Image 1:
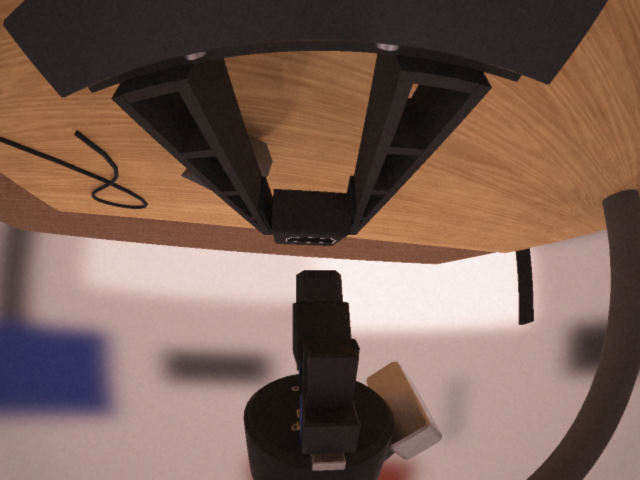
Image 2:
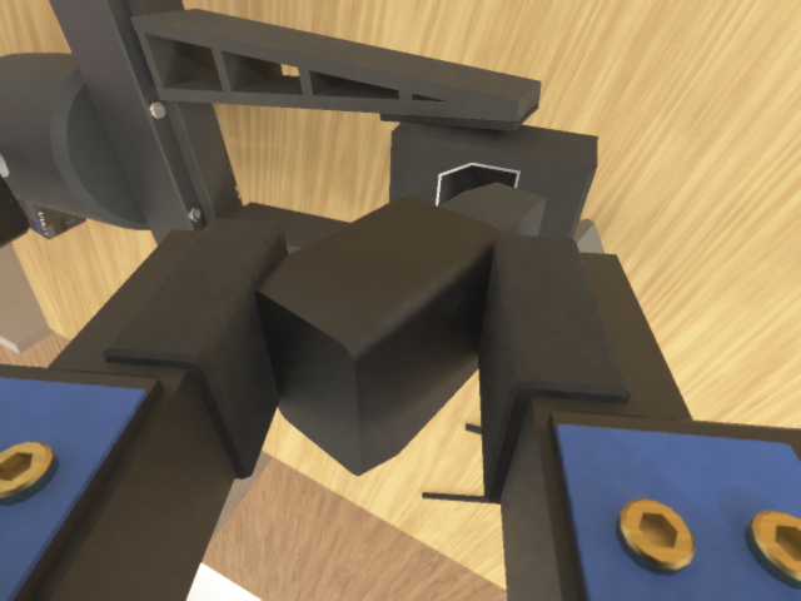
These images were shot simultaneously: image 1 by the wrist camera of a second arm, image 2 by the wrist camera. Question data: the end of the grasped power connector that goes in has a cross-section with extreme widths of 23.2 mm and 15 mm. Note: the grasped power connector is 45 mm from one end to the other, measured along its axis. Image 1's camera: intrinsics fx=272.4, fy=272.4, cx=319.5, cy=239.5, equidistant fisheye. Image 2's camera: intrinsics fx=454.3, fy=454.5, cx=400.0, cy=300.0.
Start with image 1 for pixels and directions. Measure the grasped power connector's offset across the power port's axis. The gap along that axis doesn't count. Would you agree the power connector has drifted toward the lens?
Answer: No

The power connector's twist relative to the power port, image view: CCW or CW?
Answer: CCW

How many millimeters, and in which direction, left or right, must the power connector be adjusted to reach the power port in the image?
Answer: 4.2 mm, left

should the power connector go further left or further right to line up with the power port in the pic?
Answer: further left

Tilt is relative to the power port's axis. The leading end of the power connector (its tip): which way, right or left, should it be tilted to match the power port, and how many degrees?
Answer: Right, 3°

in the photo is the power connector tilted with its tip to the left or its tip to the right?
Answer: left

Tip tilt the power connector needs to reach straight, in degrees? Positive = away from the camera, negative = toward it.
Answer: -20°
